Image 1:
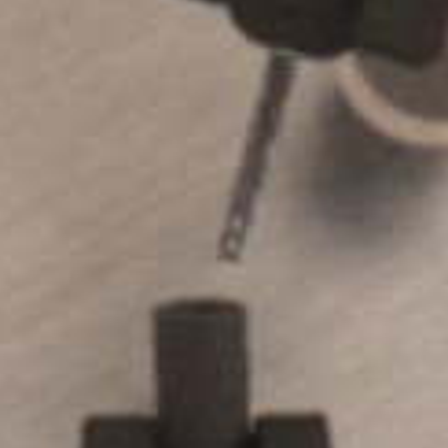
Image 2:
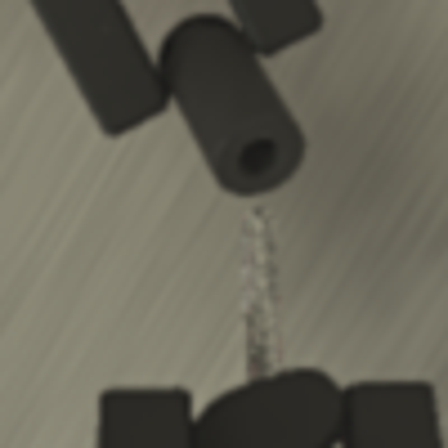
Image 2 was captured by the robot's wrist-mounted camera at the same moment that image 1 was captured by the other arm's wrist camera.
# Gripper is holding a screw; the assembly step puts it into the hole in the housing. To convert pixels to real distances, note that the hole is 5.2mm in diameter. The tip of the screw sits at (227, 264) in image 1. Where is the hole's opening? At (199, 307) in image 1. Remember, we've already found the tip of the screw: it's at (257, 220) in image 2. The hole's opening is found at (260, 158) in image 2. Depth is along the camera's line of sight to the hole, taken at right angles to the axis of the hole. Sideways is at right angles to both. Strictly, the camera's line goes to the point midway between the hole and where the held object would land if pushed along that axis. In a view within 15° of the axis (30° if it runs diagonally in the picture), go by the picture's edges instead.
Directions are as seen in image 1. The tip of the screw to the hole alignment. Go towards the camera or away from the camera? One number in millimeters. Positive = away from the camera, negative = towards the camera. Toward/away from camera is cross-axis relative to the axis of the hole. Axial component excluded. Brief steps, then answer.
Image 1: leading end at (227, 264), hole at (199, 307)
Image 2: leading end at (257, 220), hole at (260, 158)
Let g be the gap along the axis, d the offset away from image 1's camera, and s the offset to the right in image 1
s ≈ 3.6 mm
In image 1 it looks 5.2 mm out along the axis: 0.97 g + 0.23 d = 5.2
In image 2 it looks 6.0 mm out along the axis: 0.68 g + 0.73 d - 0.04 s = 6.0
Solving: g = 4.3 mm, d = 4.4 mm
Answer: -4.4
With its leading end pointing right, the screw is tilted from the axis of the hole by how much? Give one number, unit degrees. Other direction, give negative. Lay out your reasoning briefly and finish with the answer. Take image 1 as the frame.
Leading end at (227, 264)
30 mm back along its center line: (295, 16)
If it were straight, that would be at (218, 7)
The difference has a component of 74.8 px right
At about 8.71 px/mm, that's 74.8 / 8.71 = 8.6 mm
Its tail end leans asin(8.6 / 30) = 17° that way, so its leading end points left
Answer: -17
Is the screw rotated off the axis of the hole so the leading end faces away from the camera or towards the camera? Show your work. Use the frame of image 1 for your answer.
If it were straight, the screw would be seen about 79° from end-on
It's seen about 73° from end-on
Its tail end leans 79 - 73 = 6° towards the camera, so its leading end points away from the camera
Answer: Away
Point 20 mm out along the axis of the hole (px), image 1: (192, 137)
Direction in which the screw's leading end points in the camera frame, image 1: [-0.25, 0.89, 0.39]
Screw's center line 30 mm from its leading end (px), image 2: (266, 414)
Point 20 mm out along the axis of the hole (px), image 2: (323, 270)
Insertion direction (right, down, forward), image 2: [-0.34, -0.69, 0.64]
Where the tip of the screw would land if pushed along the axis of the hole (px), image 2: (245, 198)
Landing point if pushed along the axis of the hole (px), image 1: (228, 298)
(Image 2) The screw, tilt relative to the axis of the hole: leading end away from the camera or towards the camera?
Away
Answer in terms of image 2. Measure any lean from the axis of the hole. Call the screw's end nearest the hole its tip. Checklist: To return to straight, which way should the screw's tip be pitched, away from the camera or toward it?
The tip should be pitched 7° toward the camera.
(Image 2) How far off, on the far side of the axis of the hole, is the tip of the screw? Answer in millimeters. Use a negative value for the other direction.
4.3
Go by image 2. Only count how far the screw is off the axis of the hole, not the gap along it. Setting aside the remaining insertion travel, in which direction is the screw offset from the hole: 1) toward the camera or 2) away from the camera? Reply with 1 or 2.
2
